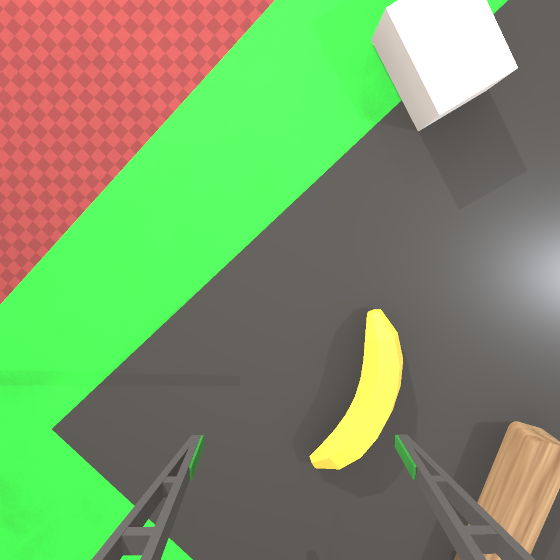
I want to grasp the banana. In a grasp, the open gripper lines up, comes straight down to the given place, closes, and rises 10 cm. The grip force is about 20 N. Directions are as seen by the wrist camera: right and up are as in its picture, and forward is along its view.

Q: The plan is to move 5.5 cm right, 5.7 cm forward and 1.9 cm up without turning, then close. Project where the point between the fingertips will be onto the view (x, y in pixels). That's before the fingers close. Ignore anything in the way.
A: (379, 368)

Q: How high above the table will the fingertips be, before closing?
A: 0.7 cm

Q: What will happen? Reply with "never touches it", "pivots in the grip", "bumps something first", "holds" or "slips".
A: holds

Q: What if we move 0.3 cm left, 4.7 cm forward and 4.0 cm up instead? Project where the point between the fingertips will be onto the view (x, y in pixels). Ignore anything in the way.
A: (290, 338)

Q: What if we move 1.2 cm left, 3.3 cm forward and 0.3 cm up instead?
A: (274, 407)
